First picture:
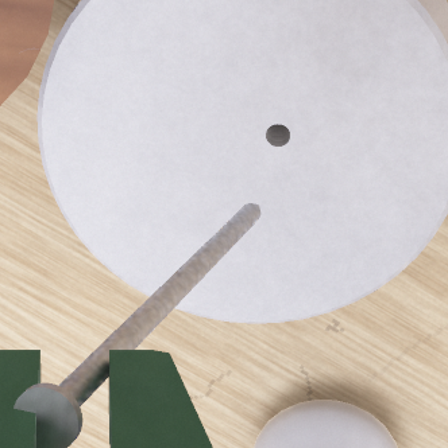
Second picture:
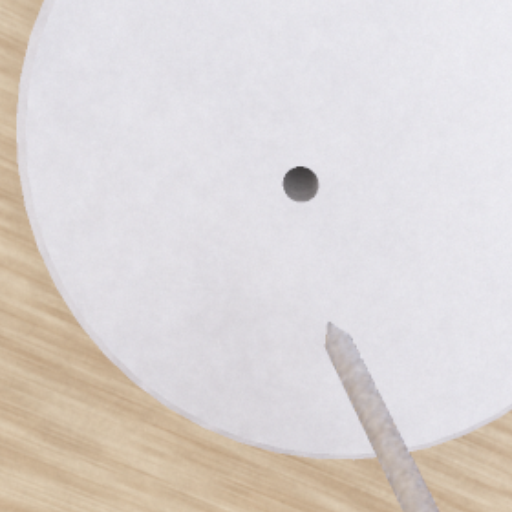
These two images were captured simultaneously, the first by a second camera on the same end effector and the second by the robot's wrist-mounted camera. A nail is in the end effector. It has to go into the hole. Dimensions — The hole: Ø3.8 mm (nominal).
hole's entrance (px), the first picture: (278, 135)
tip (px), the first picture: (257, 206)
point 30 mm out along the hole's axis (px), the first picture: (261, 222)
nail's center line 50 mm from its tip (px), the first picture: (139, 325)
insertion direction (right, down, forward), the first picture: [0.20, -0.49, 0.85]
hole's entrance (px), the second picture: (300, 184)
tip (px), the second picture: (329, 323)
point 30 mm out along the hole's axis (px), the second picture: (318, 262)
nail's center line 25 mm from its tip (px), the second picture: (402, 473)
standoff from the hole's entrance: 34 mm
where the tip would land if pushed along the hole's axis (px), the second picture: (307, 226)
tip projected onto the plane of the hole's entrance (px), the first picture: (277, 108)
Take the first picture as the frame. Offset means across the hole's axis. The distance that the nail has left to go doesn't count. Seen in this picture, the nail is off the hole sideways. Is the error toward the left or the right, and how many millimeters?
Toward the left, 1 mm
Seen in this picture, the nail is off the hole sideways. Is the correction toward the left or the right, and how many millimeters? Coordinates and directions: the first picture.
Toward the right, 1 mm
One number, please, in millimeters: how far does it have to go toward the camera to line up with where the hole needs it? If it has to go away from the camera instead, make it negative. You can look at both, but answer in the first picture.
-4 mm
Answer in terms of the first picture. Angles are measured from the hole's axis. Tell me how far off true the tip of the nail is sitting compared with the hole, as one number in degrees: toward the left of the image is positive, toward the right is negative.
-10°
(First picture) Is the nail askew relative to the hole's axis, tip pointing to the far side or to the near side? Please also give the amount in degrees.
far side, 11°
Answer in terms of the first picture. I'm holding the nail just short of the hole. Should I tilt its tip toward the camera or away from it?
Toward the camera.
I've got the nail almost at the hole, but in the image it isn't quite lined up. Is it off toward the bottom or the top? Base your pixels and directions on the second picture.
bottom
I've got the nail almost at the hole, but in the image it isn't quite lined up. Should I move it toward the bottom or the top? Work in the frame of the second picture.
top
